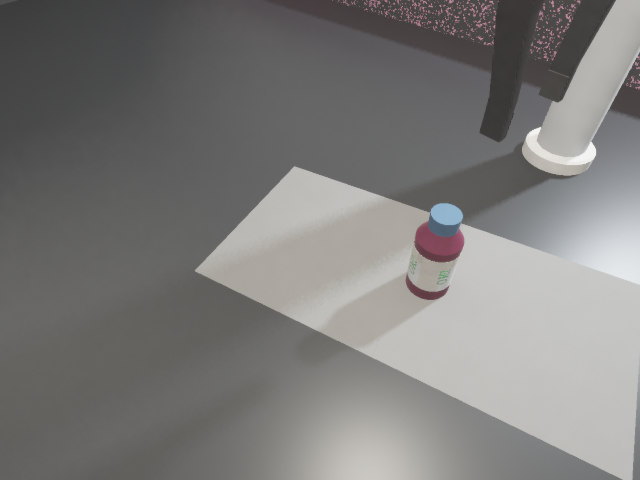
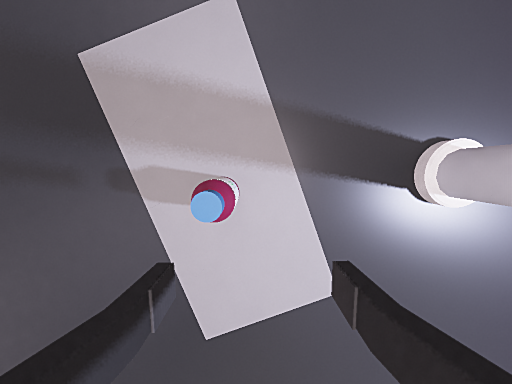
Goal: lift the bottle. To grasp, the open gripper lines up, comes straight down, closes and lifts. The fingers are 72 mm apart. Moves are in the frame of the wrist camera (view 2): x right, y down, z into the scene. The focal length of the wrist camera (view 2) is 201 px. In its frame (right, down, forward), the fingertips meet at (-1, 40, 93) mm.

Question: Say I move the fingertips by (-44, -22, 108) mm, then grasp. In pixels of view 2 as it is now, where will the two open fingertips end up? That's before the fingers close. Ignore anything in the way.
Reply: (174, 210) and (247, 209)

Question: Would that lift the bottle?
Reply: Yes.

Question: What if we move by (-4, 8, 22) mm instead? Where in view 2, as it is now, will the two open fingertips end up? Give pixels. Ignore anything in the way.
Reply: (183, 277) and (310, 276)

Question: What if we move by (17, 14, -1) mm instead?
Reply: (212, 311) and (369, 309)

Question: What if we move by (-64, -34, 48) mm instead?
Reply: (111, 200) and (214, 200)

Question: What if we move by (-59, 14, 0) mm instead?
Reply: (46, 309) and (203, 307)

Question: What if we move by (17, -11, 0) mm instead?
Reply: (211, 255) and (367, 253)

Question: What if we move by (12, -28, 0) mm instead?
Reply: (201, 219) and (357, 218)

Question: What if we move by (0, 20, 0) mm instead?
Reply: (175, 322) and (331, 320)
